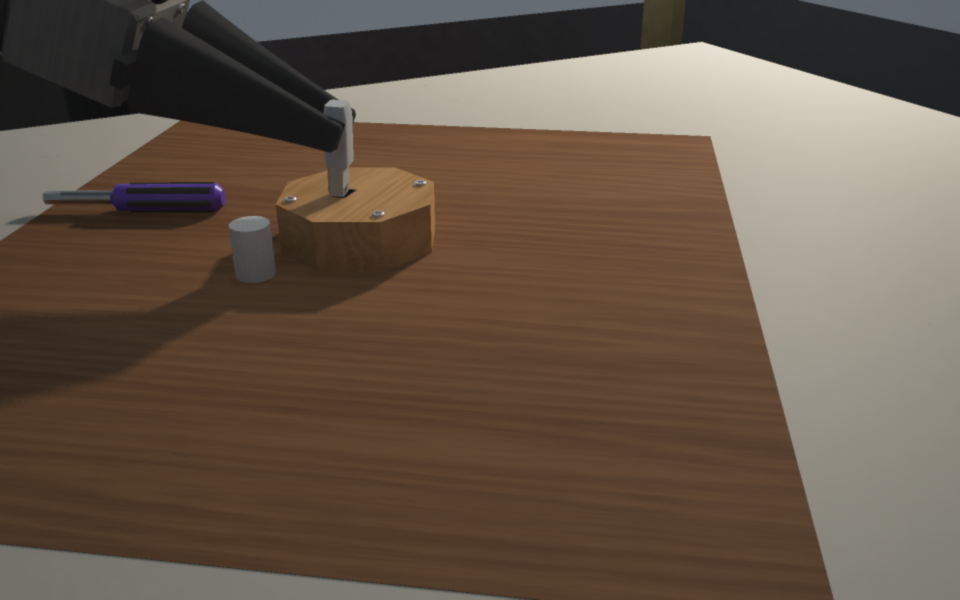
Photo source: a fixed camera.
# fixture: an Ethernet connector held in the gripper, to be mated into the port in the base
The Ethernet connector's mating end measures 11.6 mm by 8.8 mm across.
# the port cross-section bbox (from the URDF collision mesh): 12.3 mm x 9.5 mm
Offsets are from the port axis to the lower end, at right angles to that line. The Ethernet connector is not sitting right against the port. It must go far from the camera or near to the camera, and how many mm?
Far from the camera, by 2.2 mm.
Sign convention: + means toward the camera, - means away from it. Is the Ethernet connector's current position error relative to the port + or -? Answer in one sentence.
The error is +.
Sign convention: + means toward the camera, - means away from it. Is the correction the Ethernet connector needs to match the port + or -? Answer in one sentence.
The correction is -.
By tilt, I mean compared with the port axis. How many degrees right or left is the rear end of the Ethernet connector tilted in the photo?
2° right.
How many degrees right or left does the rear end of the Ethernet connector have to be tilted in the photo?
2° left.
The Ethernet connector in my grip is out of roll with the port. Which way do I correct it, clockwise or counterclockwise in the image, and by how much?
Clockwise, by 15°.
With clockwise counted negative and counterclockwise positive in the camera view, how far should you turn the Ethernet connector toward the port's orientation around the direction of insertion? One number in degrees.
-15°
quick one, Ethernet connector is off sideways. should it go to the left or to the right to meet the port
to the right
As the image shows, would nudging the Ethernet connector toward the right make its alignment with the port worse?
No
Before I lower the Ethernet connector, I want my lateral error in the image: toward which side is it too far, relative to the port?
The left.
